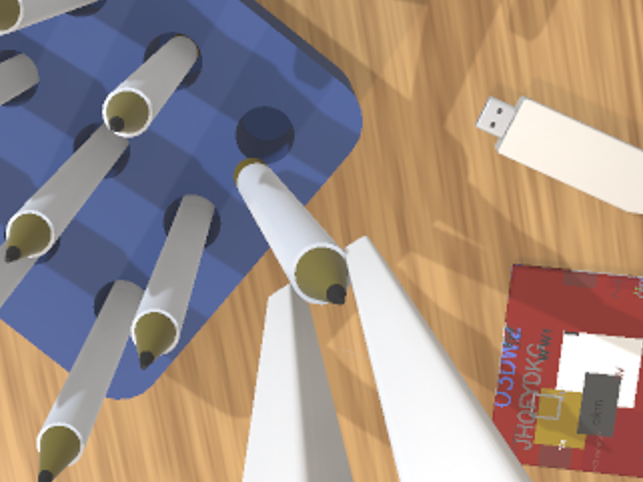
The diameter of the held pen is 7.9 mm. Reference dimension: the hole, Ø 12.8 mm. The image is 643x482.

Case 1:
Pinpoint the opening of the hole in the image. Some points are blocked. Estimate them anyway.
(264, 135)
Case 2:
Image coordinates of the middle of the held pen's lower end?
(251, 175)
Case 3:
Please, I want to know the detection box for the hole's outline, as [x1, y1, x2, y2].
[235, 106, 294, 164]
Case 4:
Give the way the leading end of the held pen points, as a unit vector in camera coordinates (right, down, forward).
[-0.06, -0.05, 1.00]
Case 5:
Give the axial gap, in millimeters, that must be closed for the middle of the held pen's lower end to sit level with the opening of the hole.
Hard to tell when looking along the axis: about 0 to 14 mm. A look from the side would help.
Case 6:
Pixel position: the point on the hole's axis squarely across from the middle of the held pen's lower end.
(264, 141)
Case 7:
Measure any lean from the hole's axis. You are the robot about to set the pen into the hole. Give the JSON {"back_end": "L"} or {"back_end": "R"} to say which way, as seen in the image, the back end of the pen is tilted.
{"back_end": "R"}
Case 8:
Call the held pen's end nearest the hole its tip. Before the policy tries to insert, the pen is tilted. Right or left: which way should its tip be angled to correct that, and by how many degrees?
Right, 8 degrees
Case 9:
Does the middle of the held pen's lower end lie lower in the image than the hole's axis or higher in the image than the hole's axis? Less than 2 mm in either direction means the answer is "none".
Lower
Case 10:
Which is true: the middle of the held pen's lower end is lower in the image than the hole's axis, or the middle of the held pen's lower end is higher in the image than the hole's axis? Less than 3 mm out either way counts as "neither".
Lower
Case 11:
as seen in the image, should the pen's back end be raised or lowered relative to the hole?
it should be lowered.
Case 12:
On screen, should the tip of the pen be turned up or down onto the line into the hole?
up
